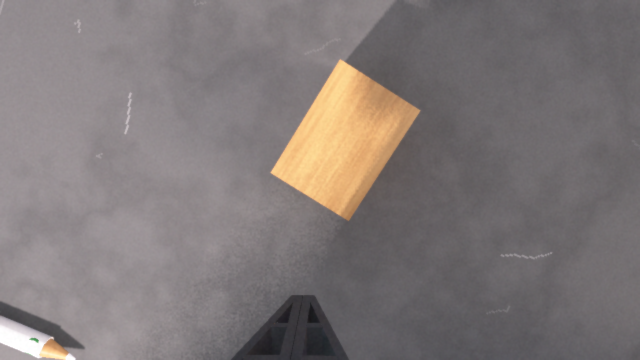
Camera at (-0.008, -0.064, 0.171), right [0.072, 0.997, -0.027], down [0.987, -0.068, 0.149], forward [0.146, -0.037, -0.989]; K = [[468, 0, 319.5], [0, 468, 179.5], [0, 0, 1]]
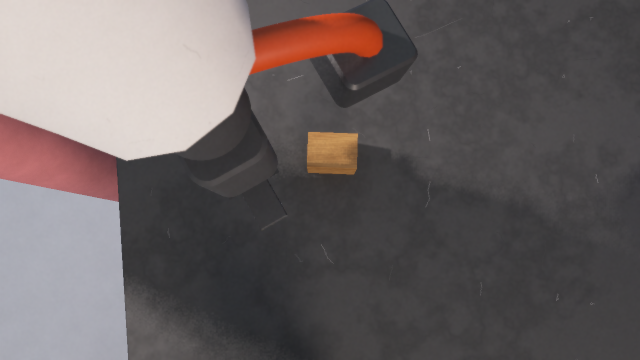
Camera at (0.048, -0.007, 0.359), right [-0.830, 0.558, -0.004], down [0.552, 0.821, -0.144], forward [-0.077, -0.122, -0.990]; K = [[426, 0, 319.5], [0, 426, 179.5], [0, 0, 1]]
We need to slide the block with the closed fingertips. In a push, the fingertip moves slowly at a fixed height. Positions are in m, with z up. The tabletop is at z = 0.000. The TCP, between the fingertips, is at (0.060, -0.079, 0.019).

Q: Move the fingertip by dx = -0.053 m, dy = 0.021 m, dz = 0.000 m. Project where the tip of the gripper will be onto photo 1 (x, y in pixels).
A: (354, 155)

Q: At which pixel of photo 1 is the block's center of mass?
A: (343, 138)

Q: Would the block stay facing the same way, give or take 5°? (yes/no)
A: no
